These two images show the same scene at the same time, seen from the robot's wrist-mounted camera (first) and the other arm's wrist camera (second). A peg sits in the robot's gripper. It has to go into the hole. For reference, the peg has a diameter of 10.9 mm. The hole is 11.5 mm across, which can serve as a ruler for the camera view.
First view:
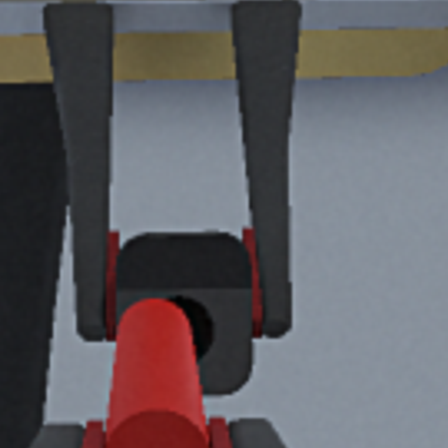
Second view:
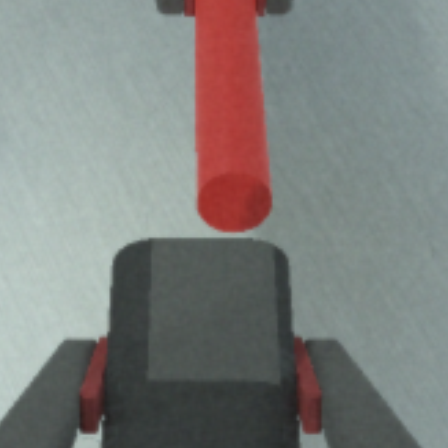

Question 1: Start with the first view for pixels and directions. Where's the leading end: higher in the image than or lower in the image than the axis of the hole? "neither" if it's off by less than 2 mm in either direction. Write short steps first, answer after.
Leading end at (154, 335), hole at (179, 331)
Gap along the axis ≈ 20.1 mm
Pushed straight in, it lands at (155, 331)
Its miss has a component of 0.2 px toward the bottom of the picture
Scale that way ≈ 6.18 px/mm
Offset = 0.2 / 6.18 = 0.0 mm
=> neither
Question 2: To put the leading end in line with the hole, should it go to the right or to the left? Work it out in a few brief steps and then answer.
Leading end at (154, 335), hole at (179, 331)
Gap along the axis ≈ 20.1 mm
Pushed straight in, it lands at (155, 331)
Its miss has a component of 24.1 px to the left
Scale that way ≈ 6.18 px/mm
Offset = 24.1 / 6.18 = 3.9 mm
=> right
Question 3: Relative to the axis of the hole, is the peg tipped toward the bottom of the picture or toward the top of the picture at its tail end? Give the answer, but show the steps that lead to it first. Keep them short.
Leading end at (154, 335)
50 mm back along its center line: (156, 417)
If it were straight, that would be at (150, 349)
The difference has a component of 68.1 px toward the bottom of the picture
At about 8.94 px/mm, that's 68.1 / 8.94 = 7.6 mm
Its tail end leans asin(7.6 / 50) = 9° that way, so its leading end points toward the top of the picture
=> down
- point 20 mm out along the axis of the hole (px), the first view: (180, 335)
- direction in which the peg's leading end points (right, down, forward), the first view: [-0.04, -0.22, 0.97]
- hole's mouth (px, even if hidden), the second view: (207, 315)
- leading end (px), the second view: (234, 203)
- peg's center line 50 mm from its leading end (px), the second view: (225, 25)
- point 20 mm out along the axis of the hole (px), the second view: (207, 204)
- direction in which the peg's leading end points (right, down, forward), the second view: [0.01, 0.69, -0.72]
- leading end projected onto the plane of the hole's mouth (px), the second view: (237, 315)
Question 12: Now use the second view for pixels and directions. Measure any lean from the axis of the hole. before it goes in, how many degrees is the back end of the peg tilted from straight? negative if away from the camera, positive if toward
-9°
